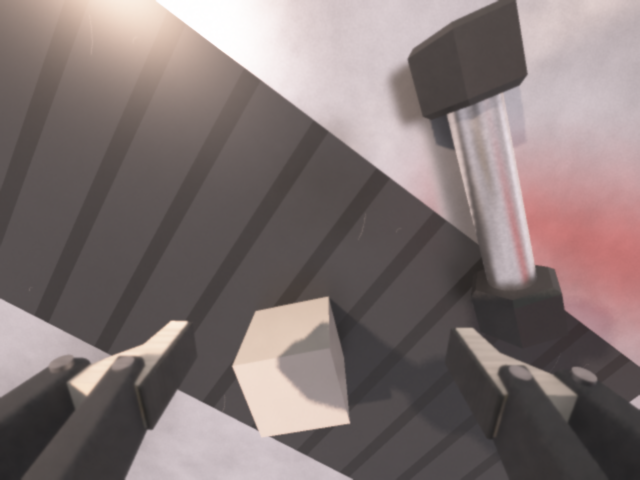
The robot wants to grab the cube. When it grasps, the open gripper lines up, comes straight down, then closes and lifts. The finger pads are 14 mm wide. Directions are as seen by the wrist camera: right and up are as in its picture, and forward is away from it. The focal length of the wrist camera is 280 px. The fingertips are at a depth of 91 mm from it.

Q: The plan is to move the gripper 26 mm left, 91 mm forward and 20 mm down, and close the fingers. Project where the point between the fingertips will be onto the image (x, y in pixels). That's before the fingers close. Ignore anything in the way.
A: [280, 322]

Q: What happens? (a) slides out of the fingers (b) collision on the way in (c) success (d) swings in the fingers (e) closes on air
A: c
